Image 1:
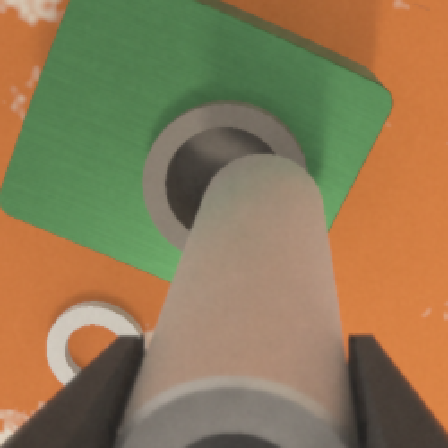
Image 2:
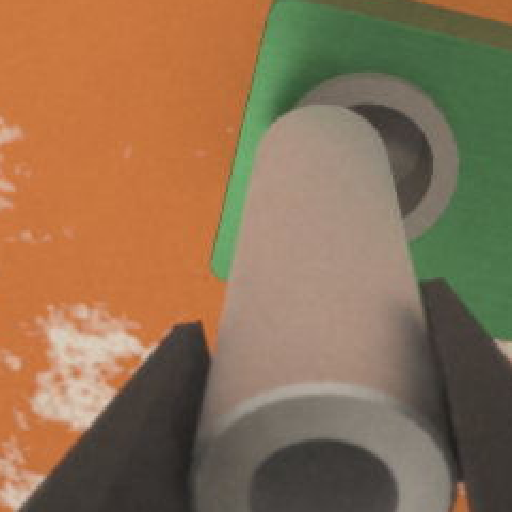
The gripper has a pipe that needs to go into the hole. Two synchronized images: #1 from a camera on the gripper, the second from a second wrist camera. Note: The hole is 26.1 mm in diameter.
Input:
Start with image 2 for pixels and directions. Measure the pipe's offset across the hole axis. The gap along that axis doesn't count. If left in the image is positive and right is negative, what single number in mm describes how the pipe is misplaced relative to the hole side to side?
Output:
+8.7 mm

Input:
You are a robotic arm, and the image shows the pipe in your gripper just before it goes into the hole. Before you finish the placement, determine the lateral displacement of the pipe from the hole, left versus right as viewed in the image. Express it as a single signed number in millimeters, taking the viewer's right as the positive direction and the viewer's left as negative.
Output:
-8.7 mm

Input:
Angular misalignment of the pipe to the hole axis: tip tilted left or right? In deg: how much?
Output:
0 degrees

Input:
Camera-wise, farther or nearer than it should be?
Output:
Nearer

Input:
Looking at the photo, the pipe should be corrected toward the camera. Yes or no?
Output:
No

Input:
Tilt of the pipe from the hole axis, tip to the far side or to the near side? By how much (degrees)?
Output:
0 degrees
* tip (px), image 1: (262, 212)
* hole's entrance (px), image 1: (224, 186)
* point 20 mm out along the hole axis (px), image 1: (217, 211)
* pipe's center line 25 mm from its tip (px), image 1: (258, 250)
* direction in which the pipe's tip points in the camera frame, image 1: [0.00, -0.48, 0.88]
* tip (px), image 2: (321, 169)
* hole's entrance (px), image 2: (367, 168)
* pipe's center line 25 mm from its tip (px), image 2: (321, 217)
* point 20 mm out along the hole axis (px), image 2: (372, 203)
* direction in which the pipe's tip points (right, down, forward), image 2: [0.00, -0.21, 0.98]
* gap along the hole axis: 7.6 mm
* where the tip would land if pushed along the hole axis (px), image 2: (321, 157)
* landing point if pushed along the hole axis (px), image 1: (263, 203)
